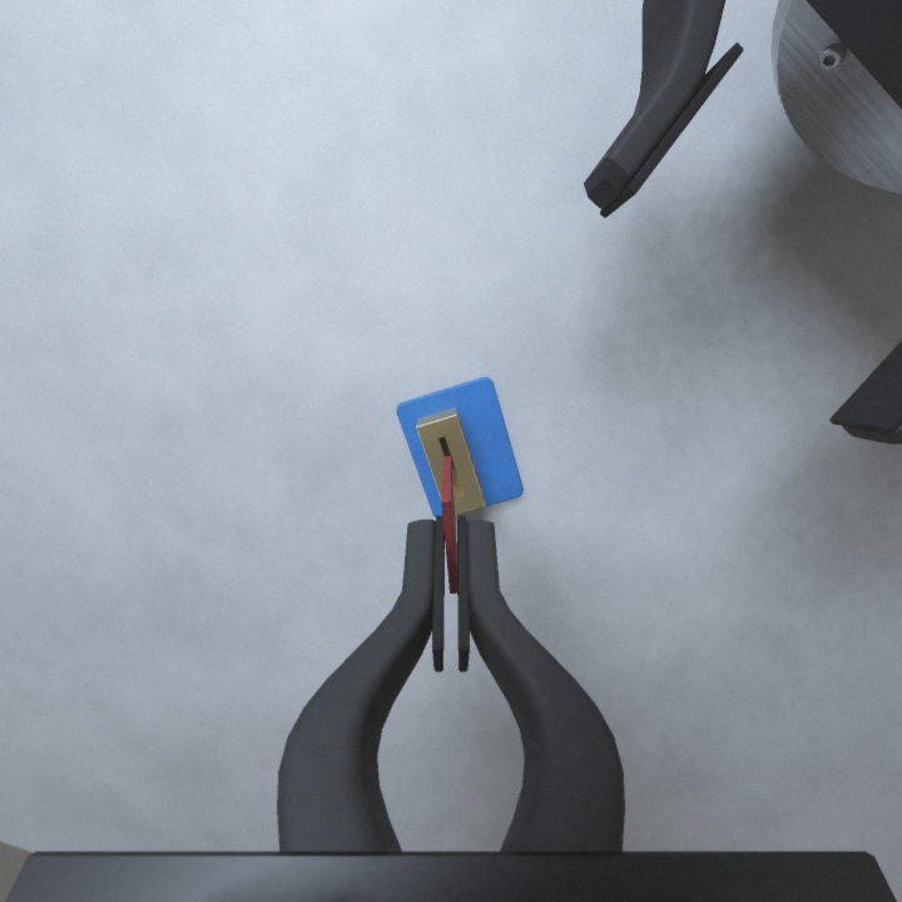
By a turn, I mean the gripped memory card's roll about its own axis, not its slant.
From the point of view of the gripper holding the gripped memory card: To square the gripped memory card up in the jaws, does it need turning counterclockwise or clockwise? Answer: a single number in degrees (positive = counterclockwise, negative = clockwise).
-4

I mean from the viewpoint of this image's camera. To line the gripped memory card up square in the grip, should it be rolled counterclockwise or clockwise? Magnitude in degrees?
4 degrees clockwise

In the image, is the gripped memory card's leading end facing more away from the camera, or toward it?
Away
